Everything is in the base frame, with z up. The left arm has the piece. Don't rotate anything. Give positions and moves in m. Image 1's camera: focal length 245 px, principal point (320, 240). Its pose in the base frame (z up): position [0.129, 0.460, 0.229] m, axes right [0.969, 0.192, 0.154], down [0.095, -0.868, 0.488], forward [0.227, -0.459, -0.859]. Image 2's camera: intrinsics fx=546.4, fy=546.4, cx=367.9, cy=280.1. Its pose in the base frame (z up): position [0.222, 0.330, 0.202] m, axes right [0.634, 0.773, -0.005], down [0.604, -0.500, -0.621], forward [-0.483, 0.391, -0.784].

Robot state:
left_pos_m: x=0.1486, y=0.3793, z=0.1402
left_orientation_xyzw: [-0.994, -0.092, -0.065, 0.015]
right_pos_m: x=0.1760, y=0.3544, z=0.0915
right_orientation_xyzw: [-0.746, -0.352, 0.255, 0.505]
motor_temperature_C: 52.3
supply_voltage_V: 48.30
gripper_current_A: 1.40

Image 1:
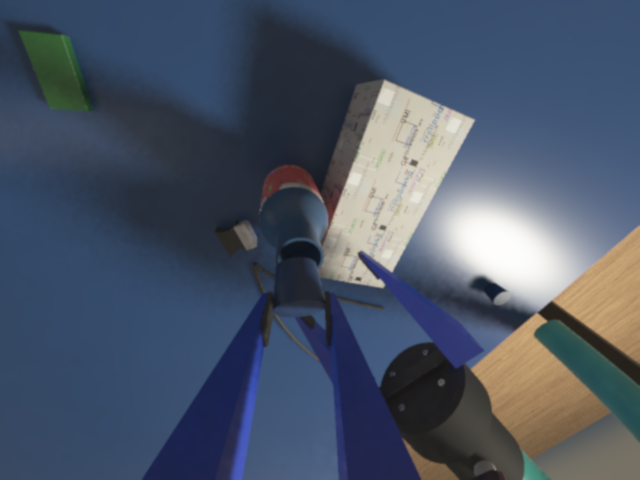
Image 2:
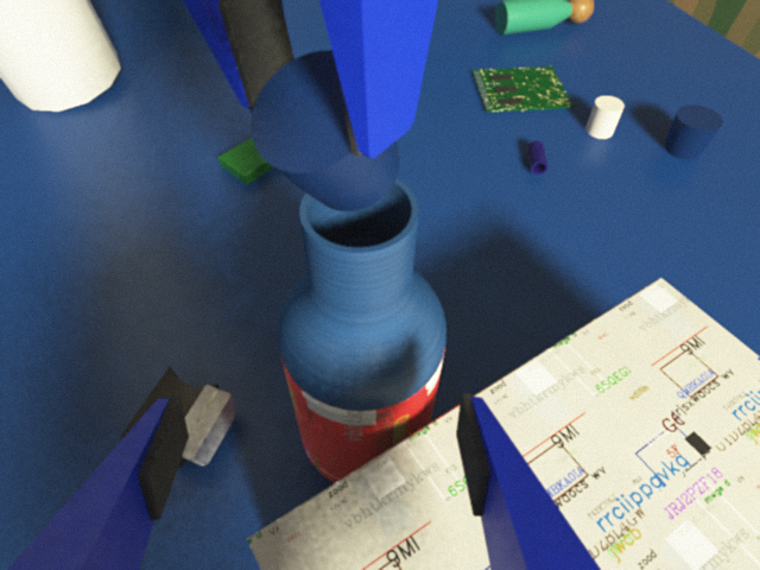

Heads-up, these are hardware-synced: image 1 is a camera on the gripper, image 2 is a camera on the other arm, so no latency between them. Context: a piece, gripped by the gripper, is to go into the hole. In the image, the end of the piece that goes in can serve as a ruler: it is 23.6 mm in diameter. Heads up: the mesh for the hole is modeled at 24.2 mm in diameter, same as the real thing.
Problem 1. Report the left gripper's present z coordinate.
0.1402 m
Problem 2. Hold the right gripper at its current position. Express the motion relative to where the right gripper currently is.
x=0.0000, y=0.0000, z=0.0000
